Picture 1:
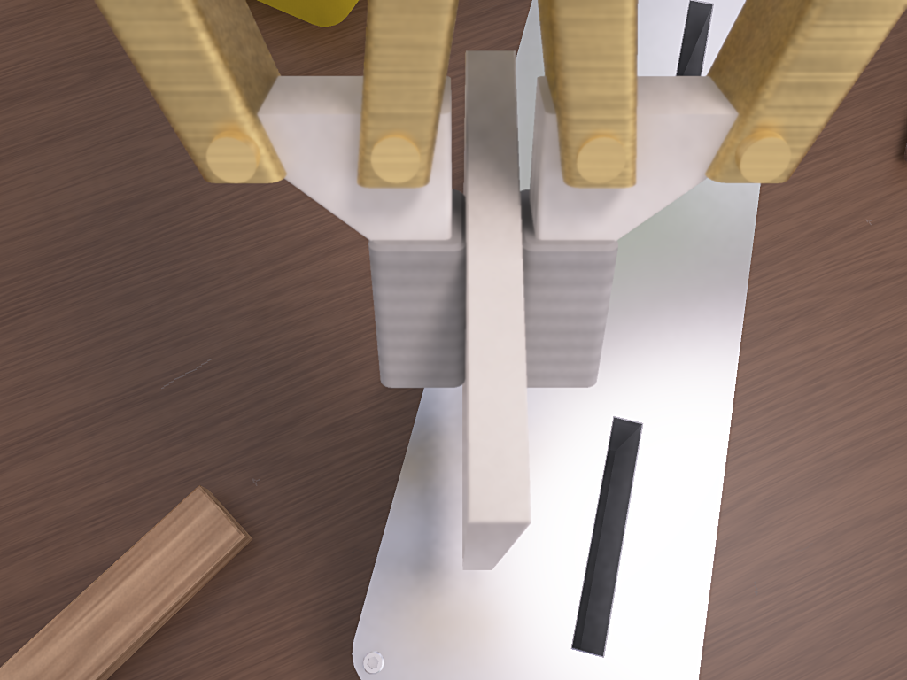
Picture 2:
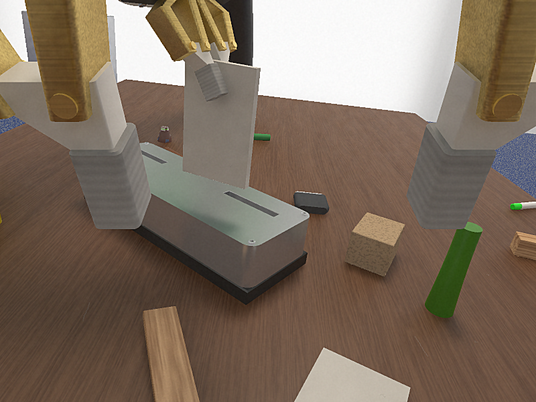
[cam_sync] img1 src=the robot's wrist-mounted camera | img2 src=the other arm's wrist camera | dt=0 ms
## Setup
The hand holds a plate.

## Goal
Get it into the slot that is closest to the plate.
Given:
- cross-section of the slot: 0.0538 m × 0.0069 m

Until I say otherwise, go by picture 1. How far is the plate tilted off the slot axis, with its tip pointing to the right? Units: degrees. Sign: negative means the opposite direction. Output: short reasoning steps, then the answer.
Tip at [476, 436]
50 mm back along its center line: [484, 357]
If it were straight, that would be at [484, 357]
The difference has a component of 0.0 px to the right
At about 7.09 px/mm, that's 0.0 / 7.09 = 0.0 mm
Its rear end leans asin(0.0 / 50) = 0° that way
Final answer: 0

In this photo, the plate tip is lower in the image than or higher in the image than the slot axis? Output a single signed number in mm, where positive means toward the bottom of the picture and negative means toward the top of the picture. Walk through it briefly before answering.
Tip at [476, 436], slot at [609, 530]
Gap along the axis ≈ 27.1 mm
Pushed straight in, it lands at [473, 461]
Its miss has a component of 68.8 px toward the top of the picture
Scale that way ≈ 4.29 px/mm
Offset = 68.8 / 4.29 = 16.0 mm
Final answer: -16.0

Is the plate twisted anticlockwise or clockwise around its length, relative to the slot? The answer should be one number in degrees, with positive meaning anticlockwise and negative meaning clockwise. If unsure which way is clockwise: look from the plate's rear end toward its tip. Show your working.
Across its tip, its midline runs from [462, 436] to [489, 436]
Matched to the slot, that would run from [462, 432] to [489, 439]
So it's rolled about 14° anticlockwise
Final answer: +14
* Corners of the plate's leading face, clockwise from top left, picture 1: [462, 317], [488, 317], [491, 570], [462, 570]
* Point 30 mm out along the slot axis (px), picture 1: [638, 514]
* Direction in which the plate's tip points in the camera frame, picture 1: [0.00, 0.35, 0.94]
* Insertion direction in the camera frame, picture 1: [0.00, 0.35, 0.94]
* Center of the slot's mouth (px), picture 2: [250, 203]
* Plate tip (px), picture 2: [214, 178]
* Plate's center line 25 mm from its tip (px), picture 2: [216, 145]
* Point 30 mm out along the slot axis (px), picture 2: [254, 168]
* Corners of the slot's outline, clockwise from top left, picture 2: [223, 192], [229, 190], [279, 214], [273, 216]
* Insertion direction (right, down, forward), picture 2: [-0.11, 0.89, 0.43]
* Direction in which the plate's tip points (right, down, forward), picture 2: [-0.11, 0.89, 0.43]
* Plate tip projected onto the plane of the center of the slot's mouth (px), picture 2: [212, 211]
